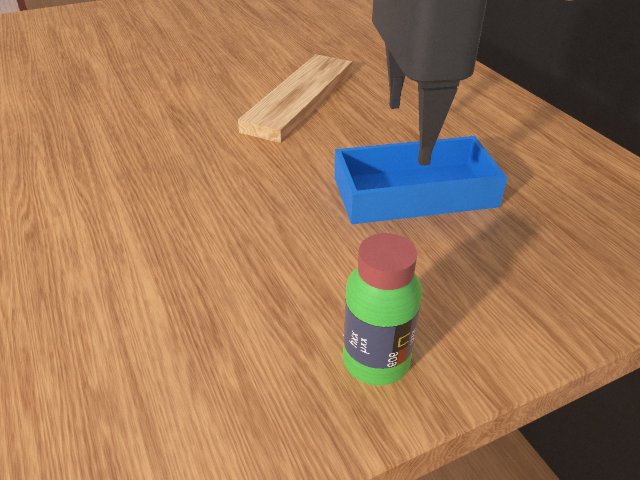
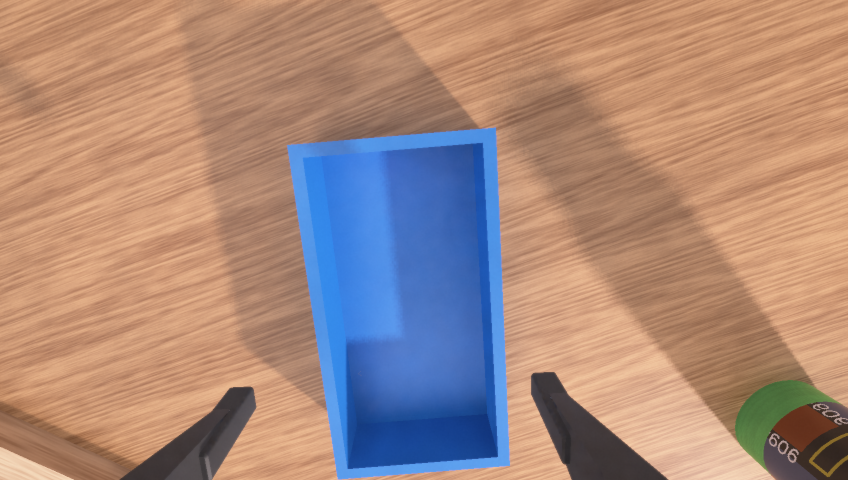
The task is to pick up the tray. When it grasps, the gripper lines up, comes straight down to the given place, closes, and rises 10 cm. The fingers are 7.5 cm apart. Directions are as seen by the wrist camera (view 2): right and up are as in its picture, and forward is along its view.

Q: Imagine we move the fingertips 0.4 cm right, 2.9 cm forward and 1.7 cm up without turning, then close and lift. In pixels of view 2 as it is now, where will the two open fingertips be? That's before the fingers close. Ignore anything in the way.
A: (302, 314) and (521, 303)

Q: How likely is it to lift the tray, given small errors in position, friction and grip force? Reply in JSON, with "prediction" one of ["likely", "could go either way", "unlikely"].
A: {"prediction": "likely"}
